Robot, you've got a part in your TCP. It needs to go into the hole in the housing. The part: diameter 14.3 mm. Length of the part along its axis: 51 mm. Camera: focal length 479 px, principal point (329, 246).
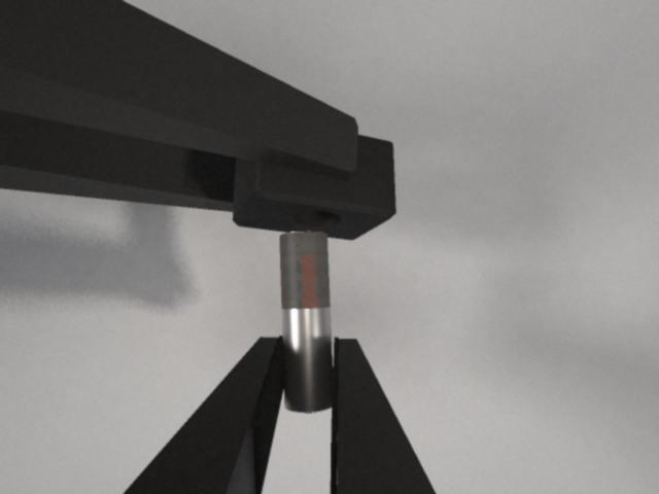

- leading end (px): (303, 234)
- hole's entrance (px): (317, 219)
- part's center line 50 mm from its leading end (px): (309, 407)
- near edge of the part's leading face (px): (303, 231)
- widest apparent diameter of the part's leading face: 48 px
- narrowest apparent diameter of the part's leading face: 6 px
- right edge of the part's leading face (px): (327, 233)
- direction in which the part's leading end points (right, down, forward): [-0.04, -0.99, 0.10]
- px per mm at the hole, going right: 3.2
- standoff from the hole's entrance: 6 mm
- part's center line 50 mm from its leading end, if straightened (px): (301, 412)
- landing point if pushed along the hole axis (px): (303, 213)

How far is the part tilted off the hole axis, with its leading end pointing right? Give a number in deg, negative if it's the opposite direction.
-3

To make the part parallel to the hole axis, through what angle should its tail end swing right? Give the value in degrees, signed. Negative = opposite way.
-3

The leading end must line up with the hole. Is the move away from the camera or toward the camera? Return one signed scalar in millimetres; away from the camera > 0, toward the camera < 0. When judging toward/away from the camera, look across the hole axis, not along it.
5

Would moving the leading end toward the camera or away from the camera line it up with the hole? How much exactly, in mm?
away, 5 mm

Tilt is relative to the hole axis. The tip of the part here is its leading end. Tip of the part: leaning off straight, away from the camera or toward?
Toward

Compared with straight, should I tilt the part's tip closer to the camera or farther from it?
Farther from the camera.
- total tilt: 10°
